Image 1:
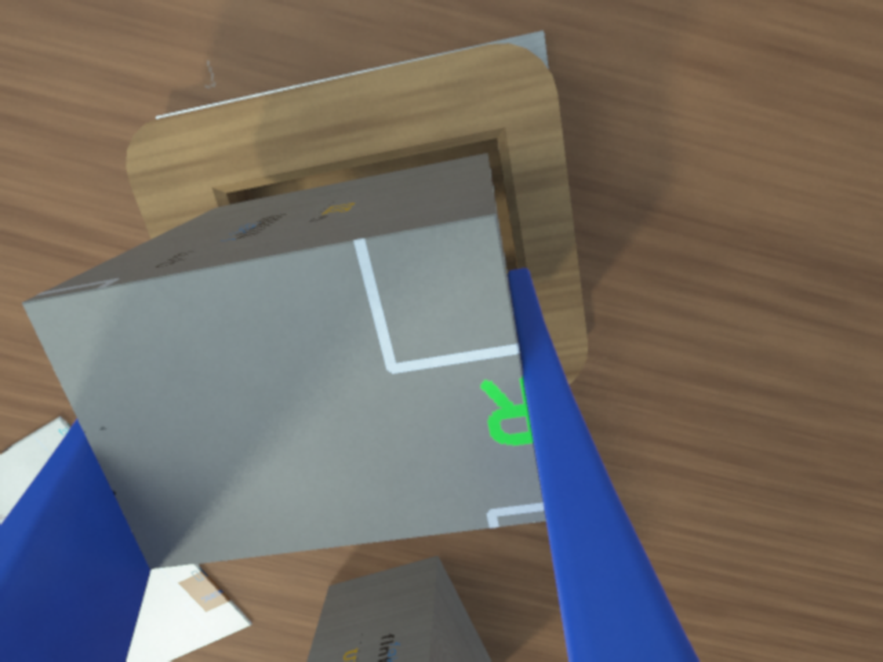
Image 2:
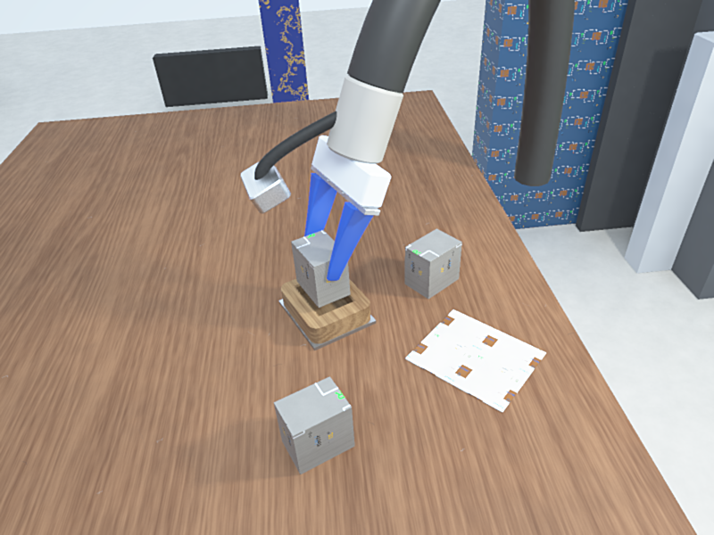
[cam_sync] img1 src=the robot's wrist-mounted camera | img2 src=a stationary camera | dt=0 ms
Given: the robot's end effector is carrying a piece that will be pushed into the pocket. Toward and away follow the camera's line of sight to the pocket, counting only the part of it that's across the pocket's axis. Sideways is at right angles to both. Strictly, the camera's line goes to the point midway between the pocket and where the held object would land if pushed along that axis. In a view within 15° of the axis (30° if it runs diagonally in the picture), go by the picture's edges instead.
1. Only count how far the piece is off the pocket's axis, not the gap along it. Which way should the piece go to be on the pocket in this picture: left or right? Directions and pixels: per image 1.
right
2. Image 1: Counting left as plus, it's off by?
0.7 mm
